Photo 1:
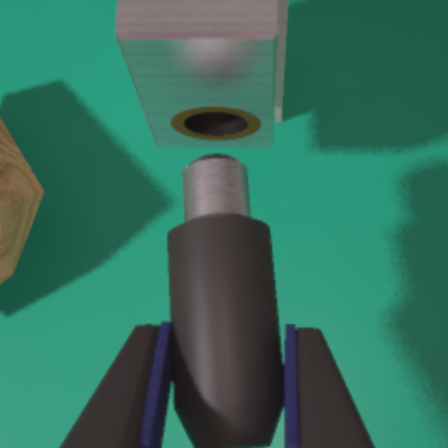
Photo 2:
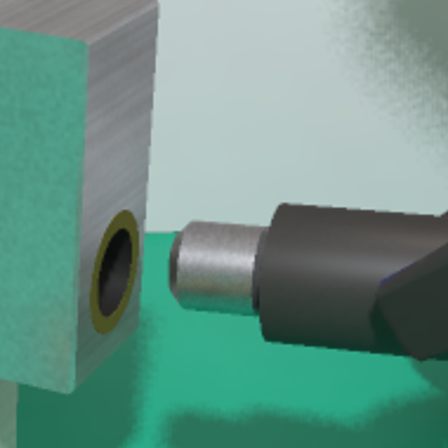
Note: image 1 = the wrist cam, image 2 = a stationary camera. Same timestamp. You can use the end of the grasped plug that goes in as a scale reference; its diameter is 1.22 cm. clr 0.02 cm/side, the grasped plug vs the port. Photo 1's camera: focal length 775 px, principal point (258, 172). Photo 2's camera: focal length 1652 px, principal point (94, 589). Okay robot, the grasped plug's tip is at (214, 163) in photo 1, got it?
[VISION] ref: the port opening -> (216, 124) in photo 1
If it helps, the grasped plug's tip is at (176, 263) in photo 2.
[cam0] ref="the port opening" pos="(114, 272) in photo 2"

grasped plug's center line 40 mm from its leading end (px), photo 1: (228, 381)
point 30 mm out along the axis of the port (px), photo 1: (213, 276)
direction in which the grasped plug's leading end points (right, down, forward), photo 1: [-0.08, -0.92, 0.39]
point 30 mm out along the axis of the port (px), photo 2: (318, 315)
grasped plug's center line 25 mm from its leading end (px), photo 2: (355, 280)
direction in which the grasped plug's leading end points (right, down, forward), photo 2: [-0.95, -0.15, 0.29]
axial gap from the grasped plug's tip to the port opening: 9 mm
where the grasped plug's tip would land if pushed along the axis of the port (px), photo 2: (116, 251)
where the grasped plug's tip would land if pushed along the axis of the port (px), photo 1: (214, 117)

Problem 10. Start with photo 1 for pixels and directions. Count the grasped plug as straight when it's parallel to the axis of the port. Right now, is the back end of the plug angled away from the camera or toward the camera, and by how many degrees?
Toward the camera, 5 degrees

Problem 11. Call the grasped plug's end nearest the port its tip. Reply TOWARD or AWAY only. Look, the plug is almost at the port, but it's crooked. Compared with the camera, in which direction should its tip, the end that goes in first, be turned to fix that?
TOWARD

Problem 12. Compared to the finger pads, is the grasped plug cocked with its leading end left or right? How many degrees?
left, 6°

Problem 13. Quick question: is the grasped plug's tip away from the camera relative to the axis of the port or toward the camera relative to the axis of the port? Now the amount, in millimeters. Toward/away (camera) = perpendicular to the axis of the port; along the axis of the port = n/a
toward, 3 mm

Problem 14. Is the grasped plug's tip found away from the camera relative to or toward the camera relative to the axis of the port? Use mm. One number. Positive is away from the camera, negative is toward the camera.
-3

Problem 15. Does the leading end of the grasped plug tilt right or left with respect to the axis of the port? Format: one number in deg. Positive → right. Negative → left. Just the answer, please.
-4

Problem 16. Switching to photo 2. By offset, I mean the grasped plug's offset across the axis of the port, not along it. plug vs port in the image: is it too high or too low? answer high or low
high

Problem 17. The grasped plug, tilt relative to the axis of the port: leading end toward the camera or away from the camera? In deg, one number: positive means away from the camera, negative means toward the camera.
-3

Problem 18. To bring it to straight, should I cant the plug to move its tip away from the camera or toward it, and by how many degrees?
Tip away from the camera, 3°
